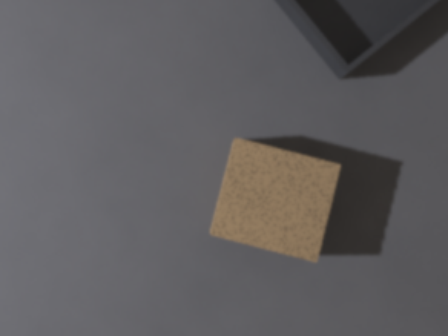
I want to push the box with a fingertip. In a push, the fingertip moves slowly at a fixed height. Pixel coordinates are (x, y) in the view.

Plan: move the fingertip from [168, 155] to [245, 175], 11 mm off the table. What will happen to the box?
It slides, and turns clockwise by about 10° (seen from above).
